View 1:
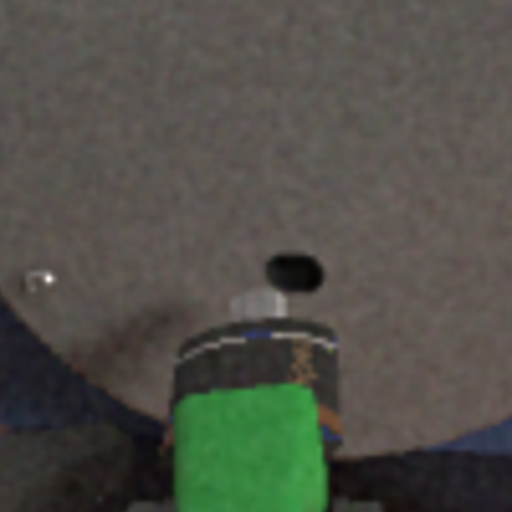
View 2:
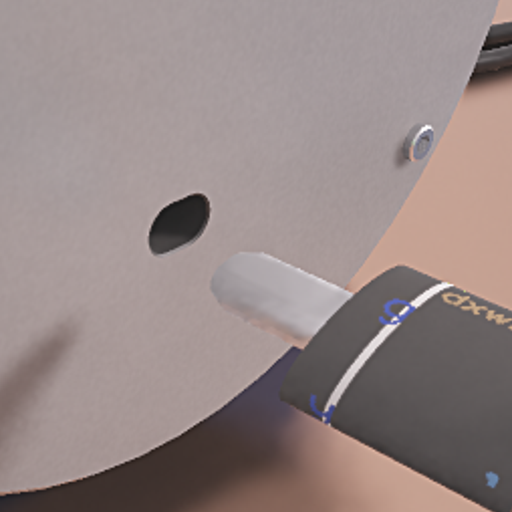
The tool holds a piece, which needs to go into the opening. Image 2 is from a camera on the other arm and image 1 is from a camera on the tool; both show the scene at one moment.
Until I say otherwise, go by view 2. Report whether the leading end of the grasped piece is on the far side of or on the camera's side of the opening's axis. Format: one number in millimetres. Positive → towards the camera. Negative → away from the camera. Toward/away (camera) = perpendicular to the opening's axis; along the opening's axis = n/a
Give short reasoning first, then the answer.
View 2: tip at (226, 273), opening at (179, 225)
View 1: tip at (259, 299), opening at (294, 273)
Let g be the gap along the axis, d the offset away from view 2's camera, and s the offset downward in view 2
s ≈ 1.9 mm
In view 2 it looks 6.4 mm out along the axis: 0.79 g + 0.61 d - 0.01 s = 6.4
In view 1 it looks -3.7 mm across the axis (right is positive): 0.9 d - 0.44 s = -3.7
Solving: g = 10.6 mm, d = -3.2 mm
Answer: 3.2

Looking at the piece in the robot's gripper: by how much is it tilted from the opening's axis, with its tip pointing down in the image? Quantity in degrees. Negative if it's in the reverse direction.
4

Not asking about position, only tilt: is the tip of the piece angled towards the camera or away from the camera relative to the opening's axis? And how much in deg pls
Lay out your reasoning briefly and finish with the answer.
If it were straight, the piece would be seen about 56° from end-on
It's seen about 61° from end-on
Its back end leans 61 - 56 = 5° away from the camera, so its tip points towards the camera
Answer: 5 deg towards

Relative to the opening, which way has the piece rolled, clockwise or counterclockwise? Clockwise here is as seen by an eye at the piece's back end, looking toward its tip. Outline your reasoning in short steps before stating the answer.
Across its tip, its midline runs from (210, 286) to (242, 261)
Matched to the opening, that would run from (210, 284) to (242, 263)
So it's rolled about 7° counterclockwise
Answer: Counterclockwise

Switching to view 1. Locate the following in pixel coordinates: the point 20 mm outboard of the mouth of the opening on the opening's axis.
(277, 335)

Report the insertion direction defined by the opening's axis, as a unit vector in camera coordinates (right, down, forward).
[0.10, -0.46, 0.88]

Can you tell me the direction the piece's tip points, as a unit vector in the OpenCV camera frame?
[-0.02, -0.46, 0.89]

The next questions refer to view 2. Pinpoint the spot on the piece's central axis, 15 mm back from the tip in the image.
(353, 333)

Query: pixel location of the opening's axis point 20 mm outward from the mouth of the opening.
(321, 306)

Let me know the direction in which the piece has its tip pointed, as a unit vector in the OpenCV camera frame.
[-0.76, -0.44, 0.48]

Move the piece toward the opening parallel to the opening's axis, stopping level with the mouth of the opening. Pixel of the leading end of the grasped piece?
(154, 231)

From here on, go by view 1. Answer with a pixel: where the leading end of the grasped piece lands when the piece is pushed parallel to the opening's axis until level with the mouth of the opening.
(269, 268)
